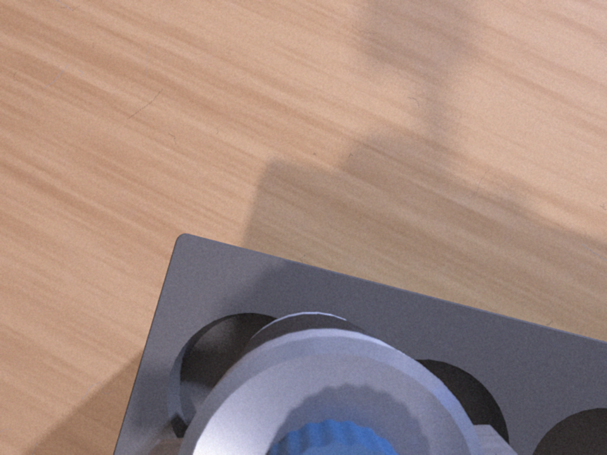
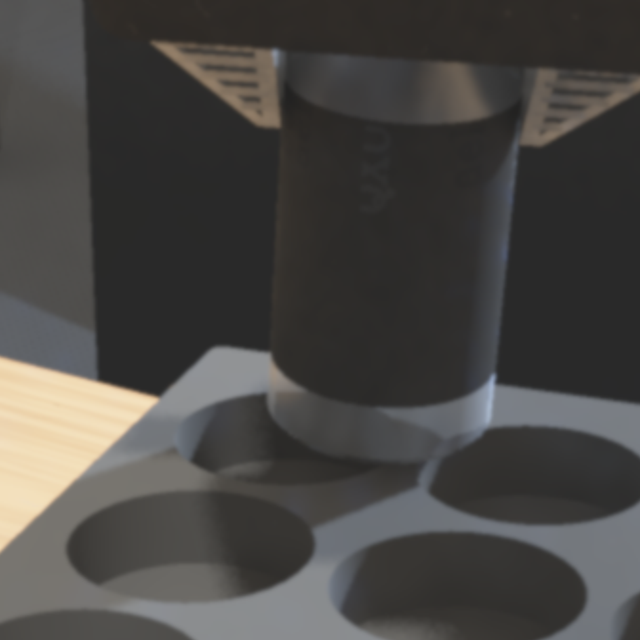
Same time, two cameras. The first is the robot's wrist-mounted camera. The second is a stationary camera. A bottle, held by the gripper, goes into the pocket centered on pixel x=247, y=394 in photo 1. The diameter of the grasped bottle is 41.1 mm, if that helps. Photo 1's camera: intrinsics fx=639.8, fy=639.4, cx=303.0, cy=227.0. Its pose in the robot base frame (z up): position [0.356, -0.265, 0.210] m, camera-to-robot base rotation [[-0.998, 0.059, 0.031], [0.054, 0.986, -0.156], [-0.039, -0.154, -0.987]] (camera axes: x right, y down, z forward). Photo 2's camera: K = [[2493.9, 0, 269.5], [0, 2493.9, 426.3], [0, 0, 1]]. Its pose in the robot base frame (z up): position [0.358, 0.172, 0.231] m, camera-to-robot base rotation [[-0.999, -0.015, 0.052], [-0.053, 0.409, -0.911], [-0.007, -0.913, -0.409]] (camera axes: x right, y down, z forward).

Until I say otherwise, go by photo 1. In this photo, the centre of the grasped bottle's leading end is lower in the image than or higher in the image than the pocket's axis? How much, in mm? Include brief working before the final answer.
Leading end at (310, 393), pocket at (247, 394)
Gap along the axis ≈ 4.5 mm
Pushed straight in, it lands at (311, 391)
Its miss has a component of 3.4 px toward the top of the picture
Scale that way ≈ 3.96 px/mm
Offset = 3.4 / 3.96 = 0.9 mm
Answer: 0.9 mm higher
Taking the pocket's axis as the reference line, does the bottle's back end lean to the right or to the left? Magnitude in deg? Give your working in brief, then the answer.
Leading end at (310, 393)
50 mm back along its center line: (320, 441)
If it were straight, that would be at (302, 422)
The difference has a component of 17.6 px to the right
At about 5.73 px/mm, that's 17.6 / 5.73 = 3.1 mm
Its back end leans asin(3.1 / 50) = 4° that way, so its leading end points to the left
Answer: 4° right
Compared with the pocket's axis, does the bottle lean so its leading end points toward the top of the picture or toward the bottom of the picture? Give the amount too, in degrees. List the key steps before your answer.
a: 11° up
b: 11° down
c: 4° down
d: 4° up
Leading end at (310, 393)
50 mm back along its center line: (320, 441)
If it were straight, that would be at (302, 422)
The difference has a component of 18.8 px toward the bottom of the picture
At about 5.94 px/mm, that's 18.8 / 5.94 = 3.2 mm
Its back end leans asin(3.2 / 50) = 4° that way, so its leading end points toward the top of the picture
Answer: d
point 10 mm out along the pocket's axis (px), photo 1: (242, 399)
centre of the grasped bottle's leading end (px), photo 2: (378, 415)
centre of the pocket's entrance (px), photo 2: (288, 436)
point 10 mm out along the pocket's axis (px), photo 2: (288, 386)
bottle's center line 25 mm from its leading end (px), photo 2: (387, 292)
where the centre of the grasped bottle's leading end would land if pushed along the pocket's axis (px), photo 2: (377, 437)
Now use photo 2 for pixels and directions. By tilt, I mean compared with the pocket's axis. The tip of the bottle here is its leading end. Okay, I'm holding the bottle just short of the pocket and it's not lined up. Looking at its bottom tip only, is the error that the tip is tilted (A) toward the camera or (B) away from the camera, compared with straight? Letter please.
B
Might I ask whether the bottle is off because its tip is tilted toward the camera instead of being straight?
No
